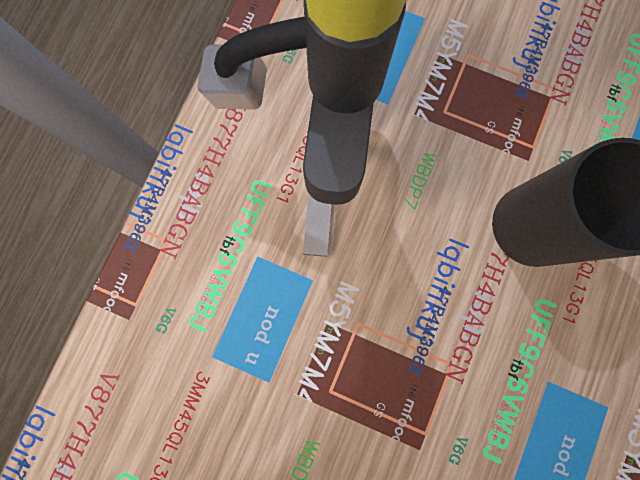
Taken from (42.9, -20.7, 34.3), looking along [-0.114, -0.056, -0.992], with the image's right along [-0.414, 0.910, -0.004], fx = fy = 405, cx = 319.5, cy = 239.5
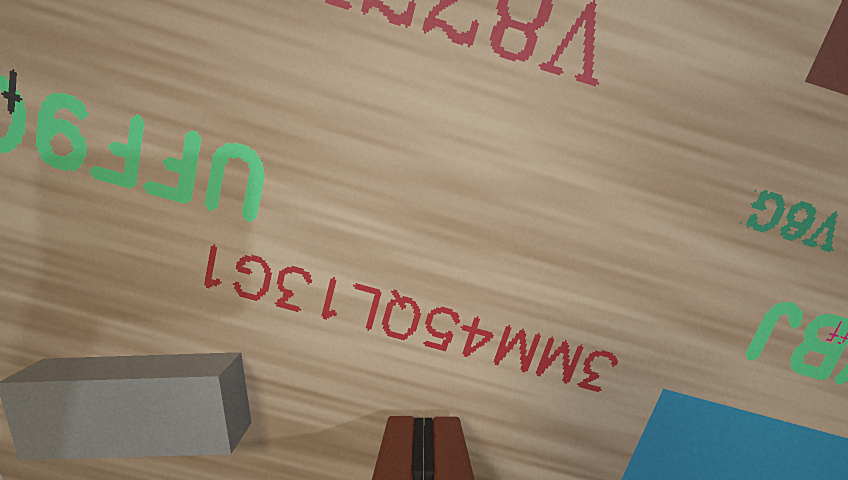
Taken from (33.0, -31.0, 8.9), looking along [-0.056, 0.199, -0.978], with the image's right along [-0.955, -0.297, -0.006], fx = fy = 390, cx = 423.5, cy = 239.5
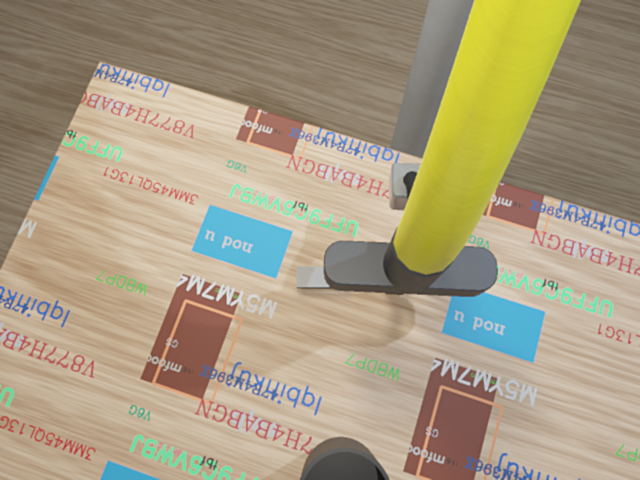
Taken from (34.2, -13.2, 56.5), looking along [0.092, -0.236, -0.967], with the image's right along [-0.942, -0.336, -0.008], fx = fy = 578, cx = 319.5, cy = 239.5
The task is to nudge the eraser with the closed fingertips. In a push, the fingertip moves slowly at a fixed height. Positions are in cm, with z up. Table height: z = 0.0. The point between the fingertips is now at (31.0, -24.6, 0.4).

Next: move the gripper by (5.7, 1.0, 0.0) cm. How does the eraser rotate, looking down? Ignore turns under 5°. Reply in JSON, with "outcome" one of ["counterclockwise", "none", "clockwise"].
{"outcome": "none"}
